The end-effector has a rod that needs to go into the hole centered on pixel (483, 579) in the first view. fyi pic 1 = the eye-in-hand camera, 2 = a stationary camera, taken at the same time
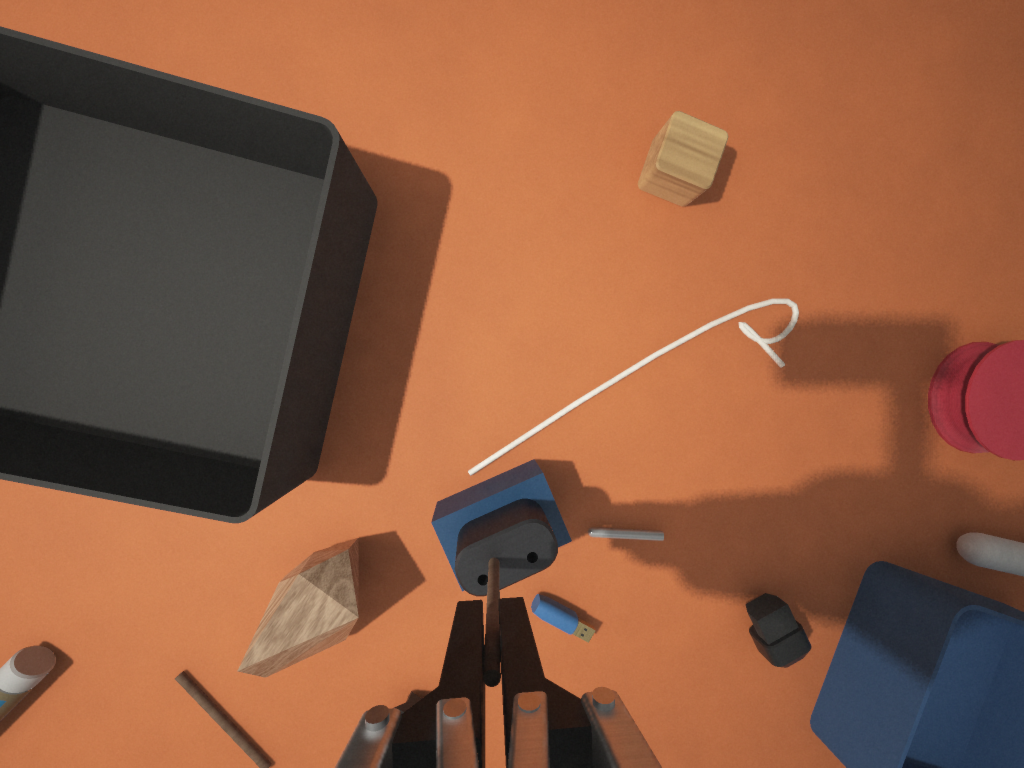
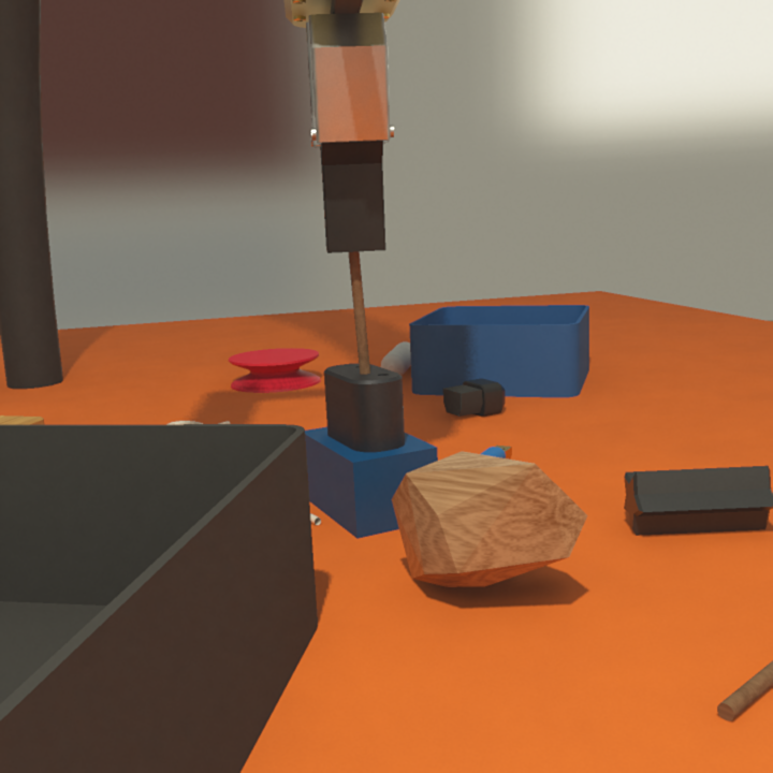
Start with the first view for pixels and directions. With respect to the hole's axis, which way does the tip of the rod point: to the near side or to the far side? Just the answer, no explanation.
Far side
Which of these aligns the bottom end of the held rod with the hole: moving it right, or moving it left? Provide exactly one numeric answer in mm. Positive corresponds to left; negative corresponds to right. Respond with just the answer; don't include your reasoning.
5.0
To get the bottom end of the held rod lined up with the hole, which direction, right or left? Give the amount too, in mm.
Left, 5.0 mm
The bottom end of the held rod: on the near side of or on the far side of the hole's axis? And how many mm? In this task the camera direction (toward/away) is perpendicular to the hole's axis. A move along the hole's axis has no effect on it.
Near side, 7.0 mm
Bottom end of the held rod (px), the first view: [494, 562]
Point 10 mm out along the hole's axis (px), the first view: [483, 592]
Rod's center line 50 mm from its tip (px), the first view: [492, 630]
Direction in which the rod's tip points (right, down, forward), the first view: [-0.03, 0.00, 1.00]
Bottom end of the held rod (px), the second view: [365, 372]
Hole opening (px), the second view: [383, 374]
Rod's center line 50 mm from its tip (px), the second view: [353, 253]
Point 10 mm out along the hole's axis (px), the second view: [382, 351]
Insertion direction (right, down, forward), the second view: [0.05, 0.98, 0.20]
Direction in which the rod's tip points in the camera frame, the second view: [0.09, 0.96, 0.25]
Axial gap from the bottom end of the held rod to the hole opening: 0.3 mm
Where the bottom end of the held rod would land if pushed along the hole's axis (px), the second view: [365, 373]
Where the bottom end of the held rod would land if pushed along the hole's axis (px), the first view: [494, 562]
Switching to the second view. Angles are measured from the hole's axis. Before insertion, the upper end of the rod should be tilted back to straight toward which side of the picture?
Right
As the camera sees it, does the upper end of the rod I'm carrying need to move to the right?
Yes
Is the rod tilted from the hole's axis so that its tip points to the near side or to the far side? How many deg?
Far side, 3 deg
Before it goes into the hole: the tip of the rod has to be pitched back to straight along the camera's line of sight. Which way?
Toward the lens
